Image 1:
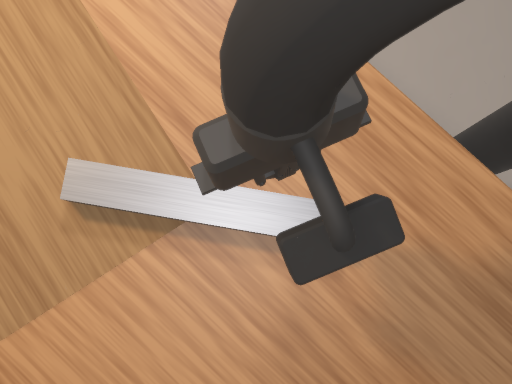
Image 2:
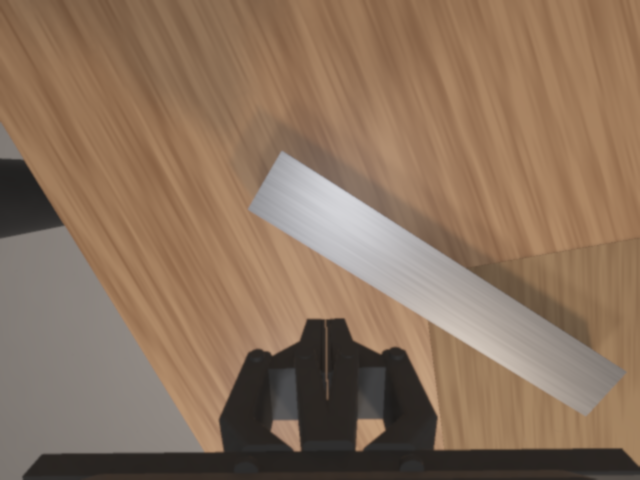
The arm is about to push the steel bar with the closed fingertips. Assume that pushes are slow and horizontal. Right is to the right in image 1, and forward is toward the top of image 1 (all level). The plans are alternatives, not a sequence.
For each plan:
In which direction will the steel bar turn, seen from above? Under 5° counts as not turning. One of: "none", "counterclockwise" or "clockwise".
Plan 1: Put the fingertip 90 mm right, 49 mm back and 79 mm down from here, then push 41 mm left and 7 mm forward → none
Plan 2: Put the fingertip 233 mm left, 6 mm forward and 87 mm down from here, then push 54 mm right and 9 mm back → none
